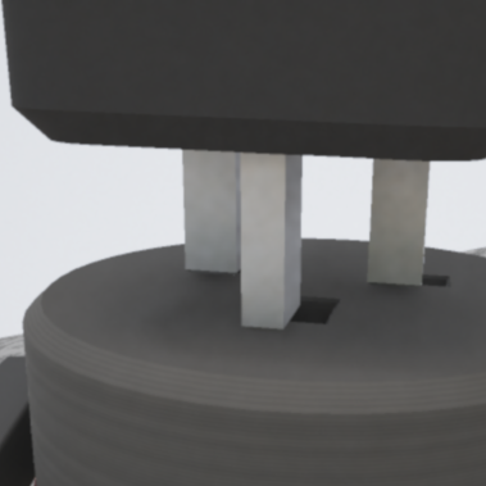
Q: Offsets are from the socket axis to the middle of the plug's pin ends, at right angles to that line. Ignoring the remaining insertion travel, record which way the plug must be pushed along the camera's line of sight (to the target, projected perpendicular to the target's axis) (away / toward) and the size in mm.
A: Away, 5 mm

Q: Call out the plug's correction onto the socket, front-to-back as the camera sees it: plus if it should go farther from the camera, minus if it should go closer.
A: +5 mm

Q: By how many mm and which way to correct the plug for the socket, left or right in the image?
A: 3 mm right

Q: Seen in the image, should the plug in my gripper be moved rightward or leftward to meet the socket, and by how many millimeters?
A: Rightward, 3 mm

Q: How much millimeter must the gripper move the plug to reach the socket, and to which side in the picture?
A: 3 mm to the right
